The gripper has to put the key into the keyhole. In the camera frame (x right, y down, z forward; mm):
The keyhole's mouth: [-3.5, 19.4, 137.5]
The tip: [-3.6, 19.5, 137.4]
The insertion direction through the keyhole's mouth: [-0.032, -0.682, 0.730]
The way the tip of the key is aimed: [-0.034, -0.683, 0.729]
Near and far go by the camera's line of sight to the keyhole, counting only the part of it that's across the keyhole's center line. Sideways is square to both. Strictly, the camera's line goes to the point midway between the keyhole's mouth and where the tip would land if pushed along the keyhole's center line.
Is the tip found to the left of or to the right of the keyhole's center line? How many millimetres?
0 mm

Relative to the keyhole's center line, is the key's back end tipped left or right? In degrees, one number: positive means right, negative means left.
0

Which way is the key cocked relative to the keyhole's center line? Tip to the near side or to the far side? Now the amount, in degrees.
0 deg
